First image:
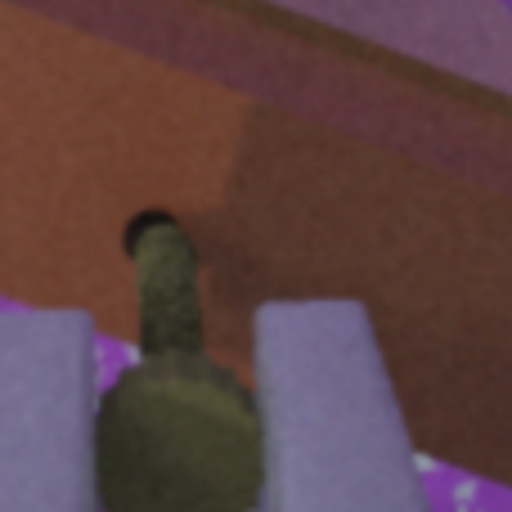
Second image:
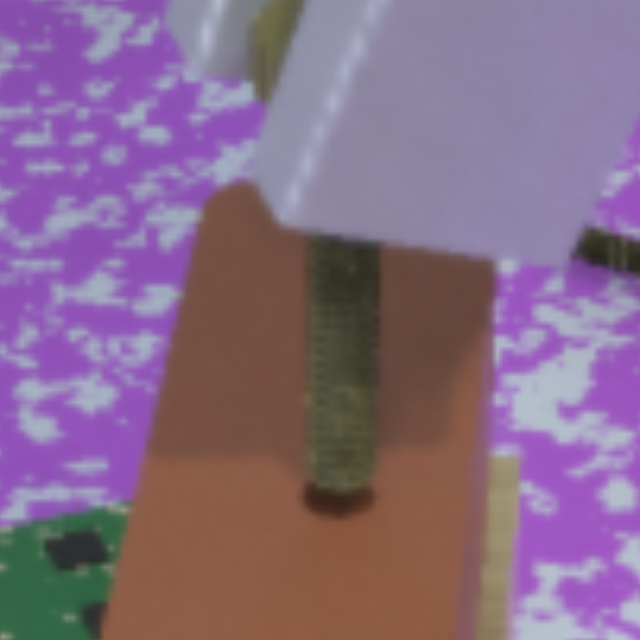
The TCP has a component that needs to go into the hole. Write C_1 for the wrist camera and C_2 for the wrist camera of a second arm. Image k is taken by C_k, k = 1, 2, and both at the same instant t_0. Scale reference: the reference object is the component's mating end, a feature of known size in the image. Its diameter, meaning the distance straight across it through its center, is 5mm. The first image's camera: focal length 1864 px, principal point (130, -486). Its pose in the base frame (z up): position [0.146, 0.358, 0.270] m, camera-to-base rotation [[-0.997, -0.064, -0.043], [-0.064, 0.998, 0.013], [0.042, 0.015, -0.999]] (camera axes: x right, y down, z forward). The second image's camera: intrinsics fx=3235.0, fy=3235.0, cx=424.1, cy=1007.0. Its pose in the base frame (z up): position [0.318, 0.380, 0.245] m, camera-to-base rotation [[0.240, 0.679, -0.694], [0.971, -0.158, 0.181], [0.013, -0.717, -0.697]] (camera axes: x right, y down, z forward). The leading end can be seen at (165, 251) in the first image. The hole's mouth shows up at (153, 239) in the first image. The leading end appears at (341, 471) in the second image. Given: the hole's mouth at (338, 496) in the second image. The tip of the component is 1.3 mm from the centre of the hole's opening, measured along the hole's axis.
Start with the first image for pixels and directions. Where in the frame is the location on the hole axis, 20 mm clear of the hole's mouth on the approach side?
(167, 346)
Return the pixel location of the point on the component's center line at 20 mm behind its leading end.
(172, 362)
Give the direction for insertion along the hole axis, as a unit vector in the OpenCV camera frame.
[-0.04, -0.02, 1.00]
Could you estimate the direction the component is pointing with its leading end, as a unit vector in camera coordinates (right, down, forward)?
[-0.01, -0.02, 1.00]
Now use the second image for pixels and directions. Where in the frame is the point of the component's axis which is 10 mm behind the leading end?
(342, 353)
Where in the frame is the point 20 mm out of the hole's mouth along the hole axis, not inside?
(336, 248)
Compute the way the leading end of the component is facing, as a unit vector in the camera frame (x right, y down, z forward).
[-0.03, 0.69, 0.72]
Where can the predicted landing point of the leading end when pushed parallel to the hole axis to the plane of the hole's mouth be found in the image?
(341, 487)
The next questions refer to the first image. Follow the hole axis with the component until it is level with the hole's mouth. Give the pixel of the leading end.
(164, 245)
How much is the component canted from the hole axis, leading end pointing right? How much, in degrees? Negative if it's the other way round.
2
